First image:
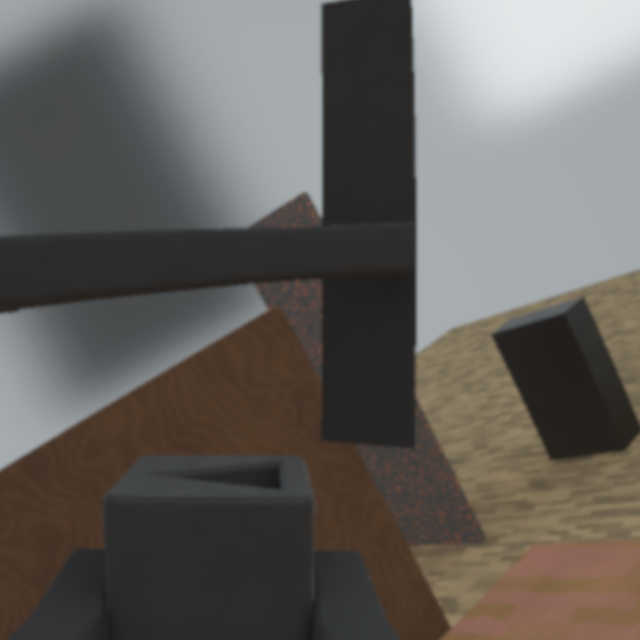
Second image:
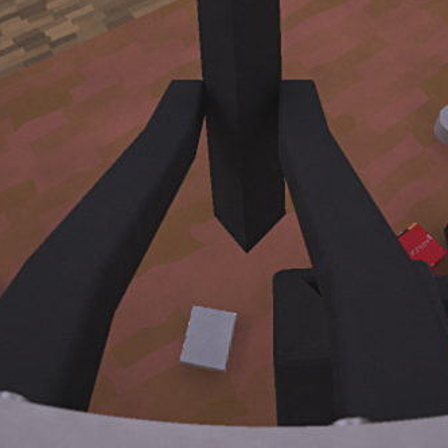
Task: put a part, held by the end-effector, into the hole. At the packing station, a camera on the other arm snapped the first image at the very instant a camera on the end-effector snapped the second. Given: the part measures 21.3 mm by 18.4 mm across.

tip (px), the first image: (378, 440)
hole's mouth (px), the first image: (238, 474)
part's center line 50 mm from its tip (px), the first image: (380, 205)
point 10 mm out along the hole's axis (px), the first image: (238, 419)
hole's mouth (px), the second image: (359, 295)
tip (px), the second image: (248, 227)
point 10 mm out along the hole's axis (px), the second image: (360, 266)
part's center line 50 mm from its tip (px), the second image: (239, 68)
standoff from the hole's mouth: 2 mm
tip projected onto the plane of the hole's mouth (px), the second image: (249, 232)
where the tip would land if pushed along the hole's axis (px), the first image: (378, 449)
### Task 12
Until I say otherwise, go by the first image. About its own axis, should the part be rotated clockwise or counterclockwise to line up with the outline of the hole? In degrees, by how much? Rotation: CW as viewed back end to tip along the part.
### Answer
counterclockwise, 1 degree
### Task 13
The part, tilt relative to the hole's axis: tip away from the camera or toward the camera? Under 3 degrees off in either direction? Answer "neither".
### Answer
neither
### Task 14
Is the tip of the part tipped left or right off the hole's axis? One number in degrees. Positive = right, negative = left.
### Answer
0
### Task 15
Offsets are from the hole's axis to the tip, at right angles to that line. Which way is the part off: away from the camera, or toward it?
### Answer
away
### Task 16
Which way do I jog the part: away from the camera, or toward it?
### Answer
toward
